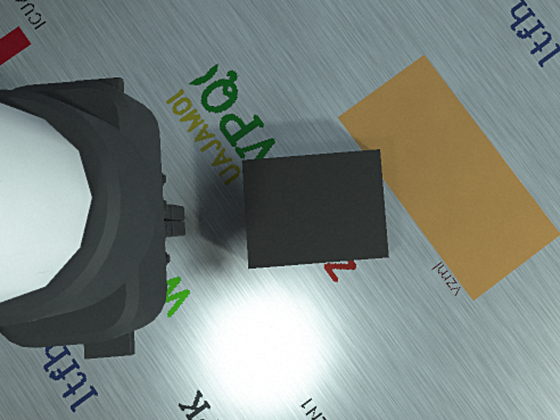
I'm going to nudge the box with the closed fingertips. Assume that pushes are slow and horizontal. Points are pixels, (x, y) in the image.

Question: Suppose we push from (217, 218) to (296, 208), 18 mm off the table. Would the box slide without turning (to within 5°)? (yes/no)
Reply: yes
